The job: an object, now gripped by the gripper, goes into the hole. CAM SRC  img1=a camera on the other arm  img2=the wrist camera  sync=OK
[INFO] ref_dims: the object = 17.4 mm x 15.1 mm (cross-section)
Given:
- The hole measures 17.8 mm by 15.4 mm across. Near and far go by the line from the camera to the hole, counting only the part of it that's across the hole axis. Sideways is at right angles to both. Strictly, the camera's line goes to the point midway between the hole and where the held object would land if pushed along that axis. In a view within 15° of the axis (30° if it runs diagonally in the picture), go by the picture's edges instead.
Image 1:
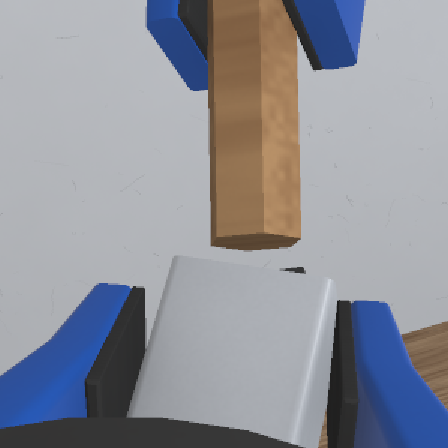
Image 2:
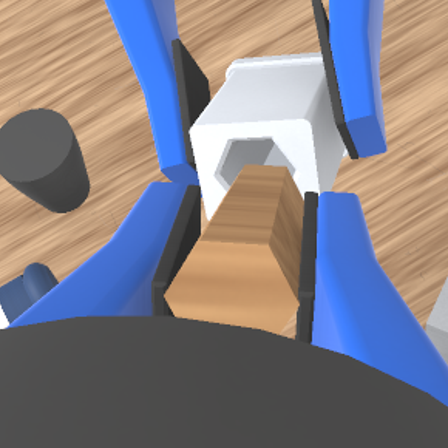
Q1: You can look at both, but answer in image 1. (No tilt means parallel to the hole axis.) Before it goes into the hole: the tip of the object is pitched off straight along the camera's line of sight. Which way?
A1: Away from the lens
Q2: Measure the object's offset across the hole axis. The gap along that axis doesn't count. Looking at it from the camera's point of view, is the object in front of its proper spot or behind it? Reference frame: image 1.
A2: behind
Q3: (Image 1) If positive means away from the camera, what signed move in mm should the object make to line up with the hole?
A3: -2.2 mm
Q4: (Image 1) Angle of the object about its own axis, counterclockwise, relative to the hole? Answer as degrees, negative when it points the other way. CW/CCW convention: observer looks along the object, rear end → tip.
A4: -9
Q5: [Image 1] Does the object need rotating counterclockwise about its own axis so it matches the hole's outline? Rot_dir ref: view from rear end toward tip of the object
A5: Yes
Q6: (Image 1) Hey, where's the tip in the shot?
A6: [255, 242]
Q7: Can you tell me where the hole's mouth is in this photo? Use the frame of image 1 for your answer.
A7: [262, 296]
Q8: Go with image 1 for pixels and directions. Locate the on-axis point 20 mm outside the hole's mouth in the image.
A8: [287, 196]
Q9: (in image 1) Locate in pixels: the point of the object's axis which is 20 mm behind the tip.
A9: [253, 133]
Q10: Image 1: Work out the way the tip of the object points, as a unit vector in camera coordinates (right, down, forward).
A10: [0.02, 1.00, -0.06]
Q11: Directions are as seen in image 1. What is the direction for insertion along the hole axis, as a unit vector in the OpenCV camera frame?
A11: [-0.23, 0.93, -0.30]
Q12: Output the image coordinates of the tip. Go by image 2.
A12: [264, 200]
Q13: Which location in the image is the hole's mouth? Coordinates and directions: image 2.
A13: [256, 174]
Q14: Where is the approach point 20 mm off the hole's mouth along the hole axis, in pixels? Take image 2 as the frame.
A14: [233, 217]
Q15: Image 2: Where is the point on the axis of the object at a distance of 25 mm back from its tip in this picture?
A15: [256, 225]
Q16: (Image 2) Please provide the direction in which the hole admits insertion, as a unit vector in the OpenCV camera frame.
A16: [0.25, -0.51, 0.82]
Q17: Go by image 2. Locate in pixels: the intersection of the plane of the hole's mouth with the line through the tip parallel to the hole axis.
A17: [274, 178]
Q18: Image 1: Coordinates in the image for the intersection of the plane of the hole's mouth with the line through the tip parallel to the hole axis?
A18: [241, 295]
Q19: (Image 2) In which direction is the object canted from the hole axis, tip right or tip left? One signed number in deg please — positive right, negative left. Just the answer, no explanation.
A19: -1
